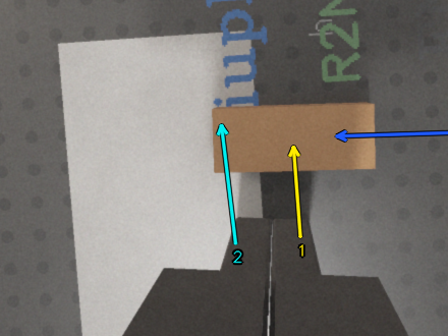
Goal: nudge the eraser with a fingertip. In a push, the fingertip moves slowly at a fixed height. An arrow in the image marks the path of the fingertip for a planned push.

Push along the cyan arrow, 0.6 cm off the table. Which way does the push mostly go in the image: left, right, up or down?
up

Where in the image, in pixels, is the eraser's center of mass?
(292, 136)

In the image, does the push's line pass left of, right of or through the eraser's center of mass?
Left of it

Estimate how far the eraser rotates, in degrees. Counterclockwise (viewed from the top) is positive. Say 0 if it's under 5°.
-34
